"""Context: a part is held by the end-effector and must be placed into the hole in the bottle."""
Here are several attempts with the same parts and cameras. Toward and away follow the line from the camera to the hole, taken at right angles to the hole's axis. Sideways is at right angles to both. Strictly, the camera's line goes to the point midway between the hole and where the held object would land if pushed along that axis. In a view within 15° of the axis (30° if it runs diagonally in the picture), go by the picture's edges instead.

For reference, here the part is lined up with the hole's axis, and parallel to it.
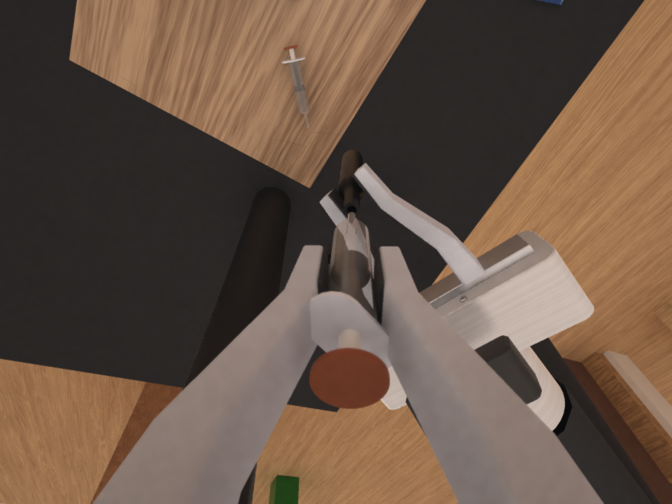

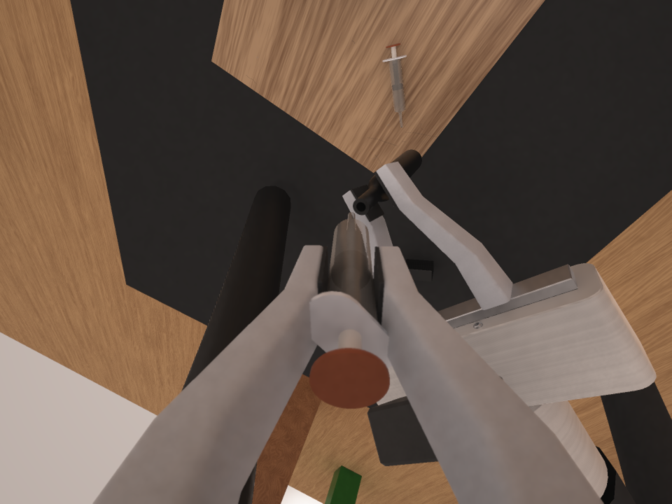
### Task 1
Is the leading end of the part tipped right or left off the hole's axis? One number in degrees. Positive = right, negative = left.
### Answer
-21.4
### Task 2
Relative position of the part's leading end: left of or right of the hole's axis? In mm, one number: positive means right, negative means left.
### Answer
-2.7
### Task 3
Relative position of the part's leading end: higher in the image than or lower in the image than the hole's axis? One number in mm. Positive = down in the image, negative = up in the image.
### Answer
2.9
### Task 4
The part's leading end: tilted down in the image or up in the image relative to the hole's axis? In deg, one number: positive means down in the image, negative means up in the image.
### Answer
-0.2
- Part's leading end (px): (351, 215)
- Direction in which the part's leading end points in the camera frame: [0.05, -0.47, 0.88]

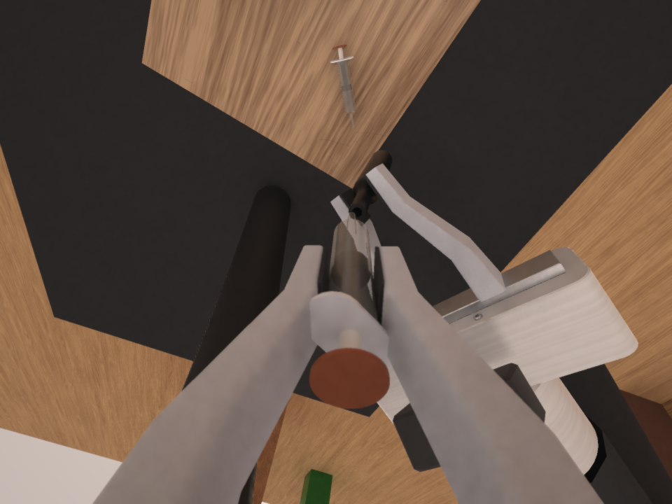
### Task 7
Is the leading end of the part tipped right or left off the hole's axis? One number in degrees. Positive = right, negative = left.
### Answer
-9.5
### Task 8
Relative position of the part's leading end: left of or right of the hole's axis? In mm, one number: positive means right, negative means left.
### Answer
-1.9
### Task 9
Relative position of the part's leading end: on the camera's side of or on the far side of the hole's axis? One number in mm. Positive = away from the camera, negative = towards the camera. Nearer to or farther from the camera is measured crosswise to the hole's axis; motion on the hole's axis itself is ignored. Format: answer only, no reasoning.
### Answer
2.8
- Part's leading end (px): (351, 215)
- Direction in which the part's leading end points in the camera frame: [0.05, -0.47, 0.88]

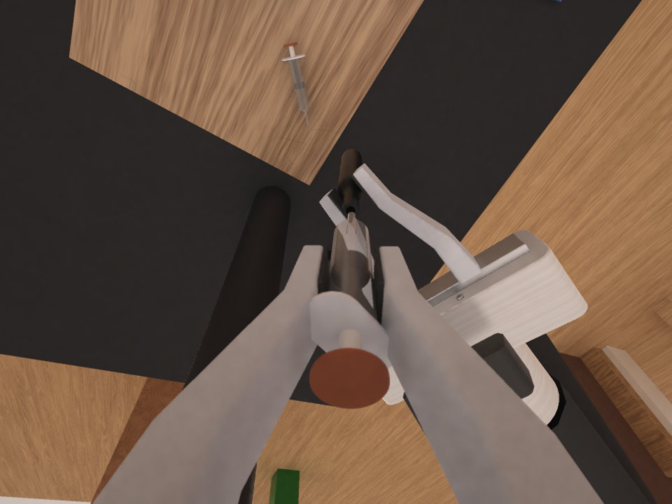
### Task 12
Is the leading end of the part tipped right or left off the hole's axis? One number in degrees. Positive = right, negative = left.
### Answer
0.0
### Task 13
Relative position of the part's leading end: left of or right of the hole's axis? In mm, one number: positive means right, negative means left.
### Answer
0.6
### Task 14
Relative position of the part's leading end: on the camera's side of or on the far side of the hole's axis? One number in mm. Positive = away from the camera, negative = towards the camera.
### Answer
-1.6
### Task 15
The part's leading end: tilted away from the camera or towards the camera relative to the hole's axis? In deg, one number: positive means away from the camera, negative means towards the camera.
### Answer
0.8
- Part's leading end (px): (351, 215)
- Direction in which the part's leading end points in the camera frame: [0.05, -0.47, 0.88]

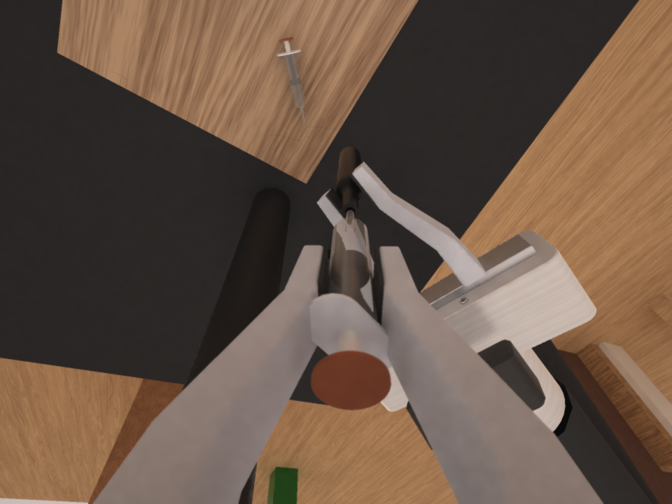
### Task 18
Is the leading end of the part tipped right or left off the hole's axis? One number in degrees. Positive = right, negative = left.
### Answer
0.0
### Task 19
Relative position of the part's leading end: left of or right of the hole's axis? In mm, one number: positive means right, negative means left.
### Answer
0.0
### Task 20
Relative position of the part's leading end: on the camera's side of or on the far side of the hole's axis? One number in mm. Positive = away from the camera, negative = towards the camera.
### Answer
0.0
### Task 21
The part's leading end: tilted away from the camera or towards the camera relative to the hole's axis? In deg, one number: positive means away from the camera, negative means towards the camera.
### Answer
0.2
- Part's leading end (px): (350, 213)
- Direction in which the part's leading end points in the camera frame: [0.04, -0.49, 0.87]

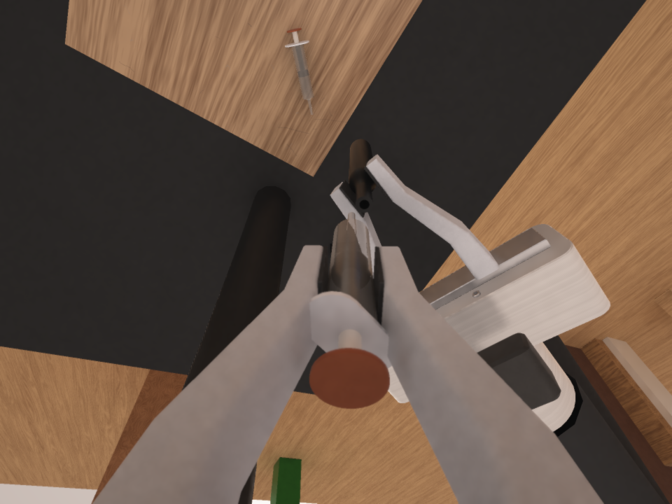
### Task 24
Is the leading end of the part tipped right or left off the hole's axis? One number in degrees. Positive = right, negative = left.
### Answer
-0.1
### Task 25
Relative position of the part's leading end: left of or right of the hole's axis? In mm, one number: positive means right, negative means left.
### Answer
-6.8
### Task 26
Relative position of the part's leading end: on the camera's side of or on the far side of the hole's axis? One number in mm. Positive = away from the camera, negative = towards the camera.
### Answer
4.0
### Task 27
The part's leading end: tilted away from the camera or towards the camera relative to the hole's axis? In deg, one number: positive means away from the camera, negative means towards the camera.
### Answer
2.3
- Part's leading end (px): (351, 215)
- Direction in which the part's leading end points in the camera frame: [0.05, -0.47, 0.88]

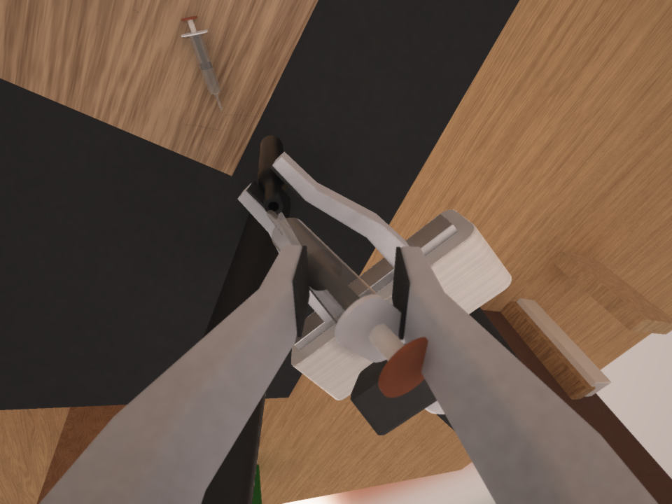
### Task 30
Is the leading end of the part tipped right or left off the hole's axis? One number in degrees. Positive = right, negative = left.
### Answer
-19.8
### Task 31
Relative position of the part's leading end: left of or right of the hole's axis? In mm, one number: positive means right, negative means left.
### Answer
-1.8
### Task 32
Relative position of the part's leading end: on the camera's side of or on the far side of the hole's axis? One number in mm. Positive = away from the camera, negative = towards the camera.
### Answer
3.1
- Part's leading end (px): (270, 213)
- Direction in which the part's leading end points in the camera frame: [-0.49, -0.47, 0.73]

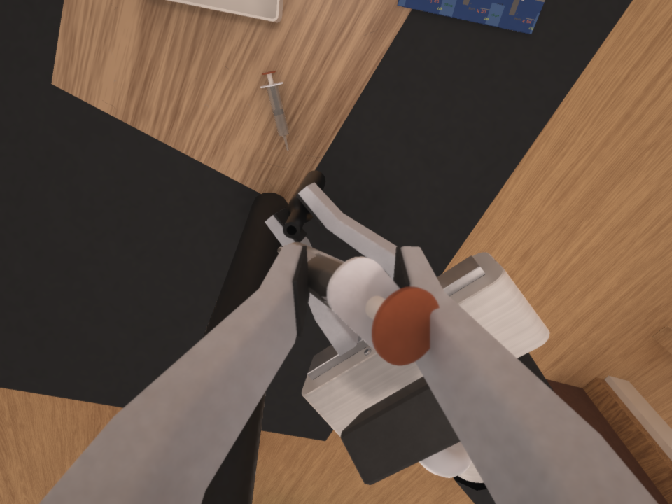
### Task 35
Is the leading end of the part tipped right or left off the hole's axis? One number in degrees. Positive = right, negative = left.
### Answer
-19.3
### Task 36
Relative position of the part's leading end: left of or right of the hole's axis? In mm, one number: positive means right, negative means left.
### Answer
-0.5
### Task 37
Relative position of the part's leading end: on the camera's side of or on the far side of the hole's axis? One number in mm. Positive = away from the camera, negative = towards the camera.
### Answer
10.8
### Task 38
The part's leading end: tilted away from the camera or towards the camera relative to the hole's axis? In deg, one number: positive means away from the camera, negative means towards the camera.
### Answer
25.0
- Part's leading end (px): (280, 250)
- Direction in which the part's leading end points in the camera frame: [-0.44, -0.18, 0.88]
